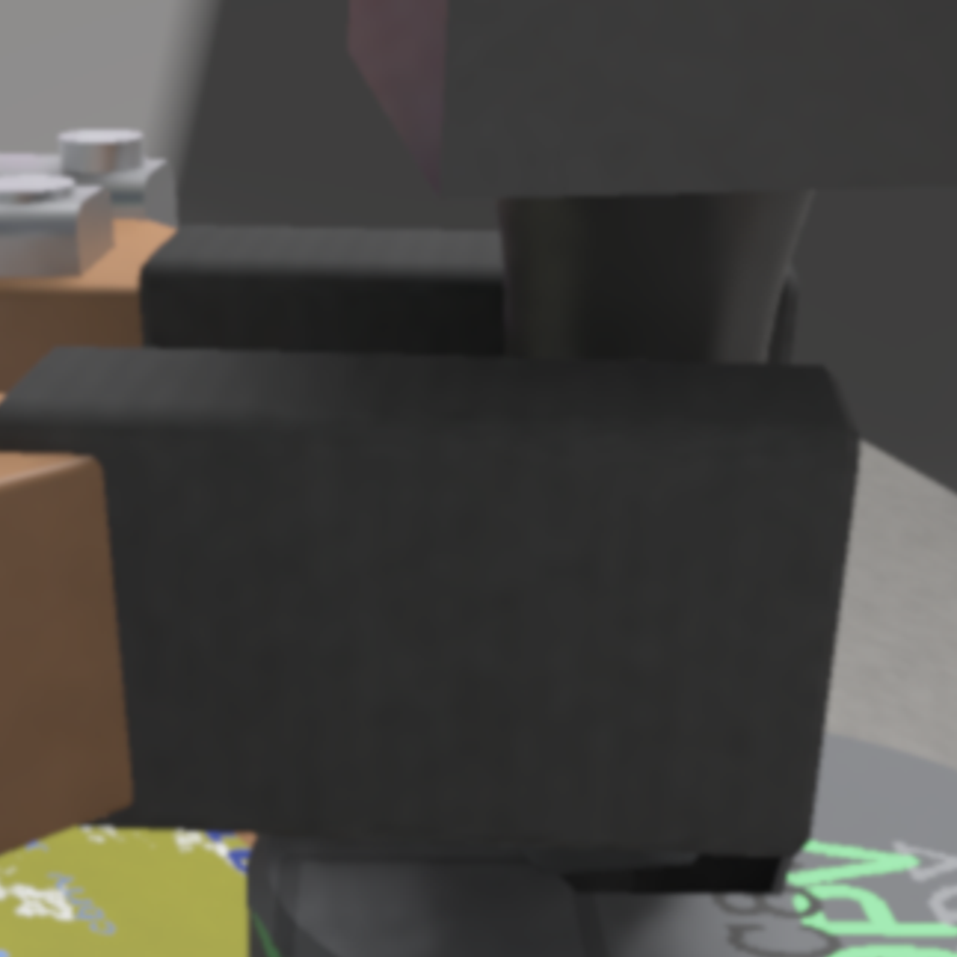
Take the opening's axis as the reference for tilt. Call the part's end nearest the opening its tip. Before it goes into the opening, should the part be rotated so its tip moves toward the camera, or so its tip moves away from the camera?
It should be rotated so its tip moves toward the camera.

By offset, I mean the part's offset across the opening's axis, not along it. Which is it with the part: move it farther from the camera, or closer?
Move it farther from the camera, 1 mm.

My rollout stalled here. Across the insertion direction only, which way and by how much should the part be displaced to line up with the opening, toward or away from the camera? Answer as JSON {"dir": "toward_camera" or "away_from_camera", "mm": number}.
{"dir": "away_from_camera", "mm": 1}

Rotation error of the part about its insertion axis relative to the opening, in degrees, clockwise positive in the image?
-8

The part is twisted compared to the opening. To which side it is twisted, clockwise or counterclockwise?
Counterclockwise

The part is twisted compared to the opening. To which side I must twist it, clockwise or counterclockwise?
Clockwise

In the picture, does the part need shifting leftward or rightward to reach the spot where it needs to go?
It needs shifting rightward.

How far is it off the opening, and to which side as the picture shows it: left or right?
3 mm to the left
